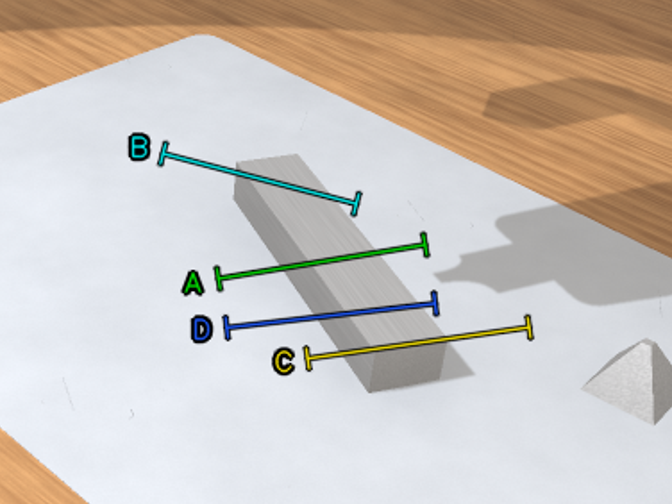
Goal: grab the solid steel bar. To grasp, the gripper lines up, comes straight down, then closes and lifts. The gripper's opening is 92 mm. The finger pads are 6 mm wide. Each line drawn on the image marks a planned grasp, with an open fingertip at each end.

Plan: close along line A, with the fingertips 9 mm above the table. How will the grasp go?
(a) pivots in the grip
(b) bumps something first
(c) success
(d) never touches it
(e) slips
c
